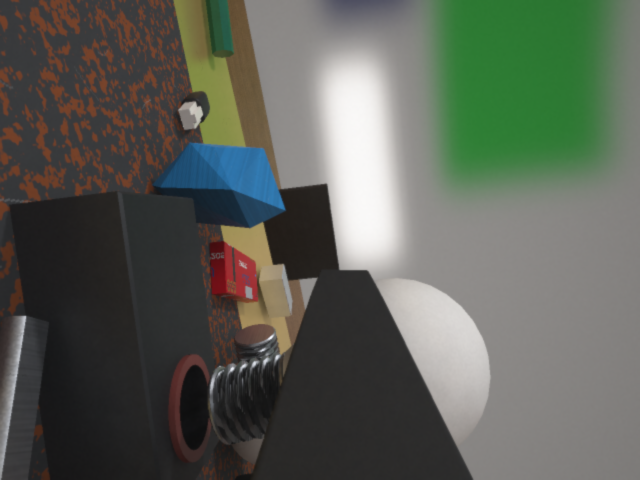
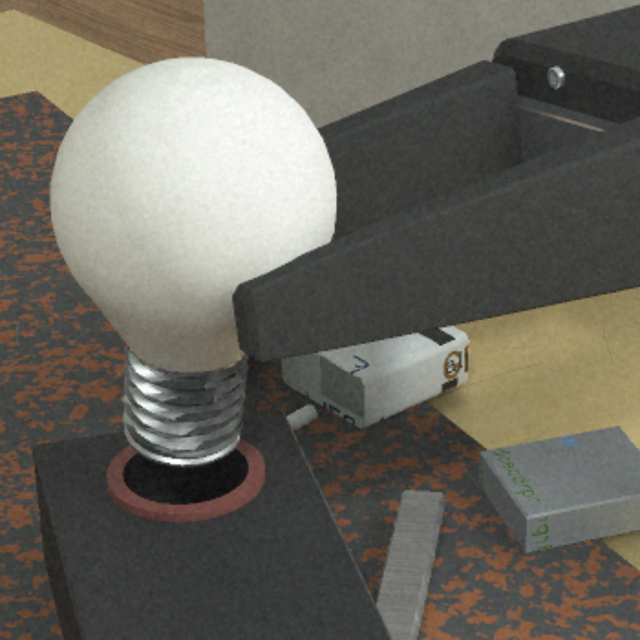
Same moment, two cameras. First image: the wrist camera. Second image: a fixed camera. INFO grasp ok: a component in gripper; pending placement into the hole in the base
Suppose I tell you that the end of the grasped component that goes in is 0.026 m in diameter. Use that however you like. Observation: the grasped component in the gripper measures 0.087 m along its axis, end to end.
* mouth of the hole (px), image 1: (195, 406)
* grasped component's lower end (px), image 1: (223, 405)
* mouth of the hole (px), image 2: (186, 470)
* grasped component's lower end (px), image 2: (182, 432)
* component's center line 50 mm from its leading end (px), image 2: (192, 238)
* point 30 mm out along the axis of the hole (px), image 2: (178, 349)
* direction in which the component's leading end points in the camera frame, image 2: [-0.13, 0.80, 0.58]
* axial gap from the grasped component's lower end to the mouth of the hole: 9.4 mm
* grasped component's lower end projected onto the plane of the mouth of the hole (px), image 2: (185, 469)
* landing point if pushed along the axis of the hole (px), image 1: (196, 407)
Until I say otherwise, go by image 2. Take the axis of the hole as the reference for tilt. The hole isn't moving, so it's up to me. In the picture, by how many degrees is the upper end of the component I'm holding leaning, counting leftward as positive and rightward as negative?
-5°
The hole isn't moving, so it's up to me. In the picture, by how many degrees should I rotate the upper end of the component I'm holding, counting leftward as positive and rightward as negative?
5°
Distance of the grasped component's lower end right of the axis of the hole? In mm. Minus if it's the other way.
-0.2
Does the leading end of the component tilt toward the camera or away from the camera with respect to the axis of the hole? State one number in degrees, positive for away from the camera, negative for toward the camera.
8
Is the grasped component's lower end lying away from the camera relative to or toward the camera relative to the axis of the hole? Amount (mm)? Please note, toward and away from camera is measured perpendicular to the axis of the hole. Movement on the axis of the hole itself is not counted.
away, 0.4 mm
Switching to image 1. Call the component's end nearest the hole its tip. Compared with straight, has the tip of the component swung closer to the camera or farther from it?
farther
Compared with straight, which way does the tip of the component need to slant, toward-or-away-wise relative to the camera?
Toward the camera
